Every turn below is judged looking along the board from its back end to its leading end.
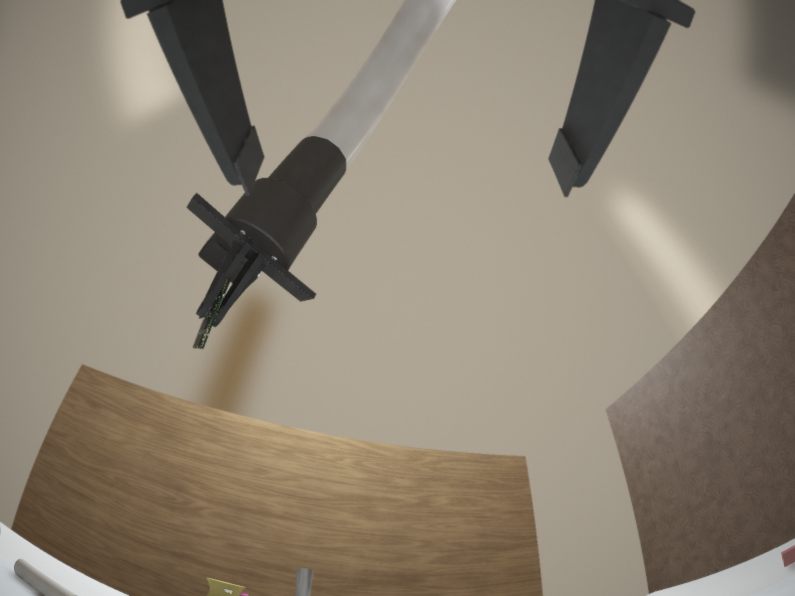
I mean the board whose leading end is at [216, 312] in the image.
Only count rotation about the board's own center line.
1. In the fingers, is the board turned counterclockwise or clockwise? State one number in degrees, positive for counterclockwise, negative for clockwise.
-10
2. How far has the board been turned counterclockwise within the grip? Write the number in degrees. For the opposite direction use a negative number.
-10
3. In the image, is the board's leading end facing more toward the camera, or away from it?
Toward
